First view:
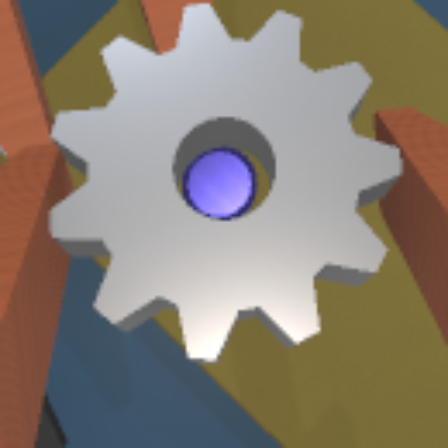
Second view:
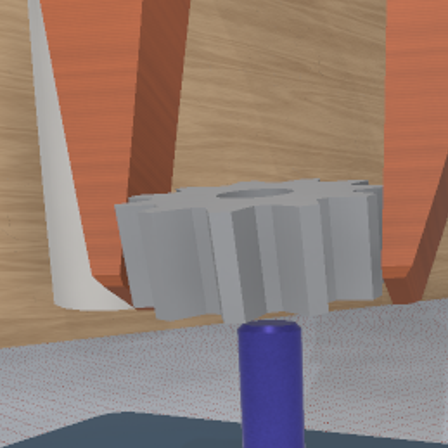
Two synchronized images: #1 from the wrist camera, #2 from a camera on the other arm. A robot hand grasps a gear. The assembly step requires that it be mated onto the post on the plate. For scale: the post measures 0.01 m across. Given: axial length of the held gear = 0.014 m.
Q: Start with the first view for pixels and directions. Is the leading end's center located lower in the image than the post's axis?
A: Yes
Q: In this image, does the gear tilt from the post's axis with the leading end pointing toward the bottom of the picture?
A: Yes
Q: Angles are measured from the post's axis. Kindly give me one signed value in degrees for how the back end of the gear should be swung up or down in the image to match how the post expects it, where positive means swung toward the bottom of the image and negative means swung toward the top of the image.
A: +9.4°
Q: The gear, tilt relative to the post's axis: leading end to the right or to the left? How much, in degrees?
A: 0.9° left
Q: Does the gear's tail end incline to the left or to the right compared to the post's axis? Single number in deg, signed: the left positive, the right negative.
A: -0.9
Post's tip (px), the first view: (219, 183)
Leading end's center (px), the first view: (225, 192)
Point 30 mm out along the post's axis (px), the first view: (211, 173)
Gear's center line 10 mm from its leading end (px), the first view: (224, 175)
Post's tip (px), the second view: (269, 323)
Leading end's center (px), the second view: (266, 288)
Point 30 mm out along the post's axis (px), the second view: (262, 118)
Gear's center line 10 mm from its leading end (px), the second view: (258, 222)
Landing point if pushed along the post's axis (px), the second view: (267, 321)
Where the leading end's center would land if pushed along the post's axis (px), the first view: (225, 193)
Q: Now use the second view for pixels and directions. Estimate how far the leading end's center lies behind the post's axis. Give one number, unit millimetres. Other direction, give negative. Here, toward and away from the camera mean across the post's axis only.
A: 1.5
